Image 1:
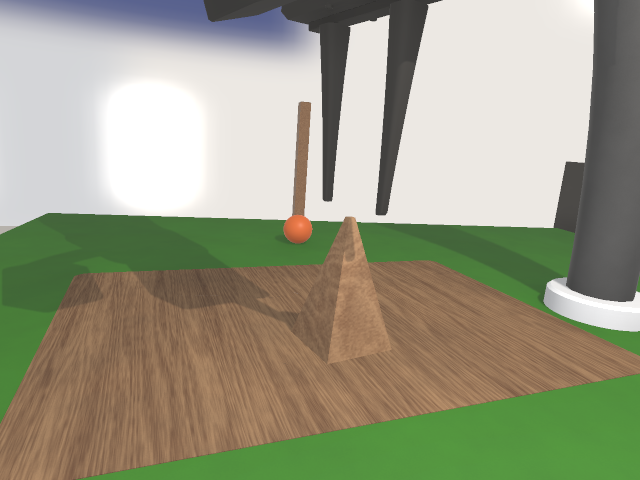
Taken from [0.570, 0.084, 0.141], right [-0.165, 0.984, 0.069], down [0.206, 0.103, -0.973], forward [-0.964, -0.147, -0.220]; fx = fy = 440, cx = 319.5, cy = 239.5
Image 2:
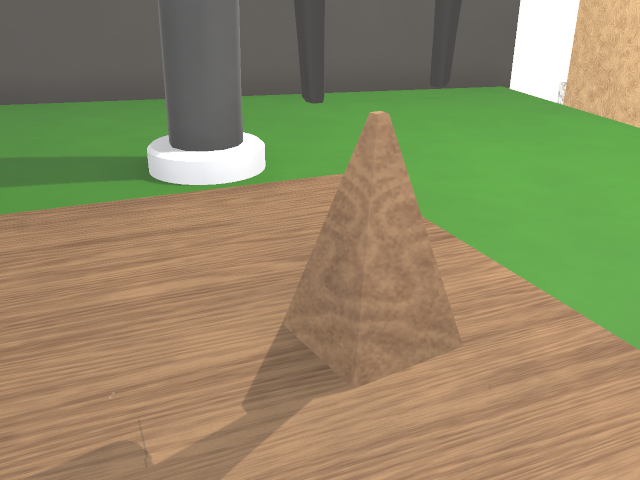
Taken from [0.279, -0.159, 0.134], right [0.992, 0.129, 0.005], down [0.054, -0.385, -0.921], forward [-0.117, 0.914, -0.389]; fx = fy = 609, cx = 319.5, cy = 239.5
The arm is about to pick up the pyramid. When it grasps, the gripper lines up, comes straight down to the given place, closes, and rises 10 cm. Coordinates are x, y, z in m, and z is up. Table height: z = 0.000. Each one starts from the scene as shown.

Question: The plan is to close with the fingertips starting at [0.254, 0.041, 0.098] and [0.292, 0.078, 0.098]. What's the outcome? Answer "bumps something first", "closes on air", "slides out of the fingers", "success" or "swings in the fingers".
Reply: closes on air

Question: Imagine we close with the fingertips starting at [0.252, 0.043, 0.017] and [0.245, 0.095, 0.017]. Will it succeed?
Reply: No
